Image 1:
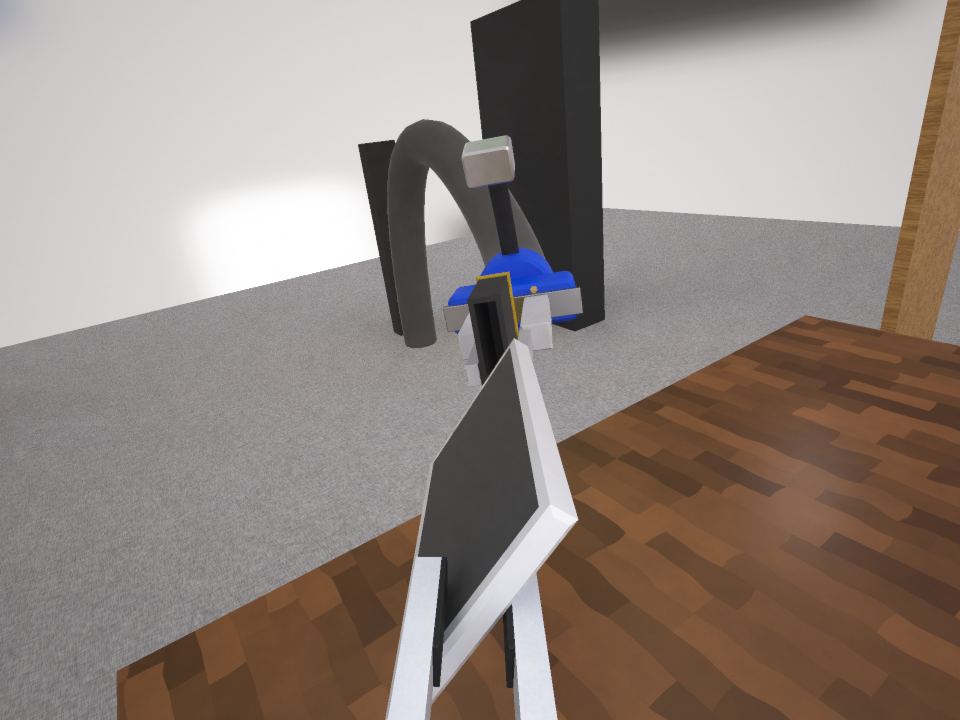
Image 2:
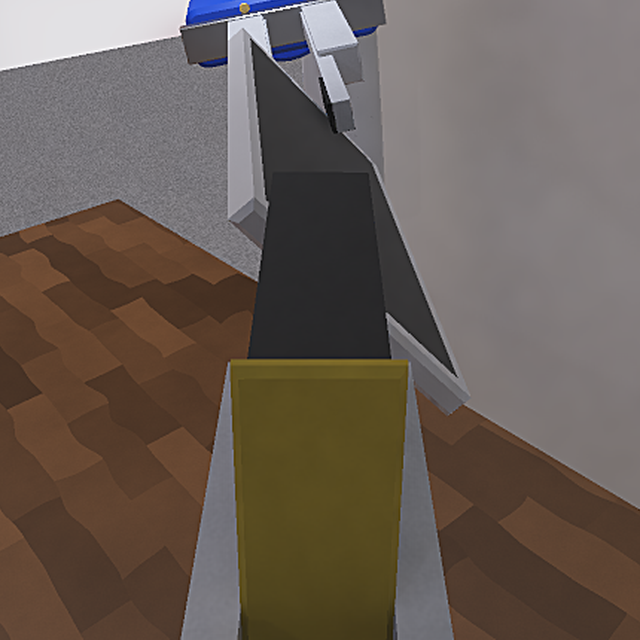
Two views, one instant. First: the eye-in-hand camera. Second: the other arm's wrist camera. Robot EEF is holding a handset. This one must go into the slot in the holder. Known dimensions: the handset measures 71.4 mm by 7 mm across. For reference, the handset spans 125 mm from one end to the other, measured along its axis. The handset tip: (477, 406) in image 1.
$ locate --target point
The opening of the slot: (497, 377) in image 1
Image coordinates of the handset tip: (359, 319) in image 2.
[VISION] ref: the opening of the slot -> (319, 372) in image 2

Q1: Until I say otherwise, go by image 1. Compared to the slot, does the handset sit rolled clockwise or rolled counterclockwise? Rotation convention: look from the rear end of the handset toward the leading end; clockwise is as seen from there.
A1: clockwise

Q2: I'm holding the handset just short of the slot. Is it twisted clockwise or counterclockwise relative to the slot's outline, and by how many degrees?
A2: Clockwise, 42 degrees.

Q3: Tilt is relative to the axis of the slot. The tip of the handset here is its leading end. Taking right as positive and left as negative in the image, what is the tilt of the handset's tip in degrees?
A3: -6°

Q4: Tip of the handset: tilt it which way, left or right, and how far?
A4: 6° to the right

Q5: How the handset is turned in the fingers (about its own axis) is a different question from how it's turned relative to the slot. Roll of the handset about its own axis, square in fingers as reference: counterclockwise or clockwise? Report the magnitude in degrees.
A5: clockwise, 31°

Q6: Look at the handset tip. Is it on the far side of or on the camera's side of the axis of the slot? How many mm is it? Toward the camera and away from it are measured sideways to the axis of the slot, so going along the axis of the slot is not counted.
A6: far side, 7.2 mm

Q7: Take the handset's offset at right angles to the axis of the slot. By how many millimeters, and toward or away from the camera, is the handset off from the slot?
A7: 7.2 mm away from the camera.

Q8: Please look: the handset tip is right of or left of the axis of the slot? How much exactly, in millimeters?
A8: left, 6.0 mm

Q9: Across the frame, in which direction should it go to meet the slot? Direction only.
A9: right

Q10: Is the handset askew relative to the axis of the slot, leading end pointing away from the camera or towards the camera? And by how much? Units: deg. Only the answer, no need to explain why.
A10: away, 3°
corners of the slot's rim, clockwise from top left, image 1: (473, 304), (495, 300), (519, 445), (499, 447)
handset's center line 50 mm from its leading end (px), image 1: (476, 462)
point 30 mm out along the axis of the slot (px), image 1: (492, 403)
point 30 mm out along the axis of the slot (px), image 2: (320, 278)
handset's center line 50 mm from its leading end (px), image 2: (330, 204)
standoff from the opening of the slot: 21.4 mm
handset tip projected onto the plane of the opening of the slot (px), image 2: (364, 391)
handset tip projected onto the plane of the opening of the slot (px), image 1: (482, 387)
